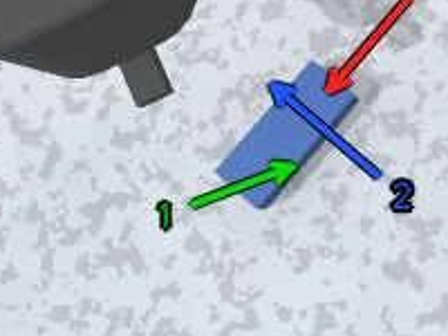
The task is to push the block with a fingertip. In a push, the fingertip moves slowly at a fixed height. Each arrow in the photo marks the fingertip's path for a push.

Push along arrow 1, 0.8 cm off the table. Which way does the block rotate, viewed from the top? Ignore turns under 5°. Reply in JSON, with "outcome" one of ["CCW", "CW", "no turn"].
{"outcome": "CCW"}
